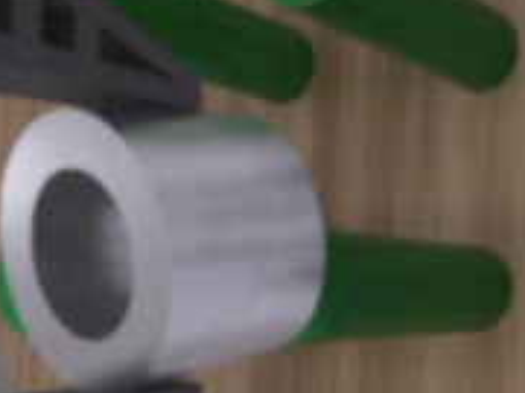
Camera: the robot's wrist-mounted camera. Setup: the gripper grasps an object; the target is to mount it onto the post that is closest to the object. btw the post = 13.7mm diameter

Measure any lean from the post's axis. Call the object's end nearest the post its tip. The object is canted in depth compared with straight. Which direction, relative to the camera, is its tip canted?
Toward the camera
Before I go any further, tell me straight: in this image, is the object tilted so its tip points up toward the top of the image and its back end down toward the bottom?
Yes
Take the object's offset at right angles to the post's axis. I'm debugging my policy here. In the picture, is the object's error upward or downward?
Upward
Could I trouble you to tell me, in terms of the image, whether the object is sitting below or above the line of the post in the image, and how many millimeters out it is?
Above, 4.9 mm
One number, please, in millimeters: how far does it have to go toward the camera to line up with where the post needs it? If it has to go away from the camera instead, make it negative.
-3.7 mm
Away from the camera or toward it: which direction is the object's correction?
Away from the camera.
